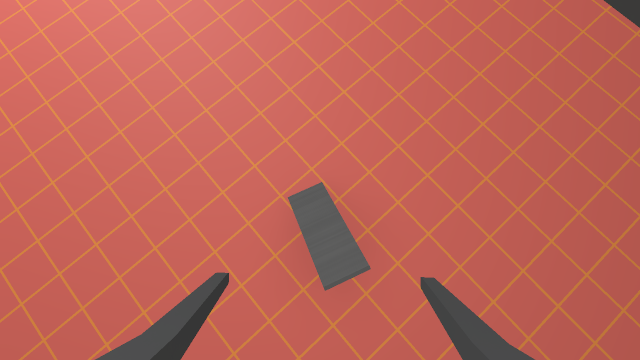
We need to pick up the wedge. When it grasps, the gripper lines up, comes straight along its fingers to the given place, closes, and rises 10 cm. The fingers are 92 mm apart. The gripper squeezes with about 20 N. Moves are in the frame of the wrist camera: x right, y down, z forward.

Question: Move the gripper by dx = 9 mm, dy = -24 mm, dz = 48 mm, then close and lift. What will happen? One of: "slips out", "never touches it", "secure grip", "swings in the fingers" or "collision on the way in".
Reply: secure grip
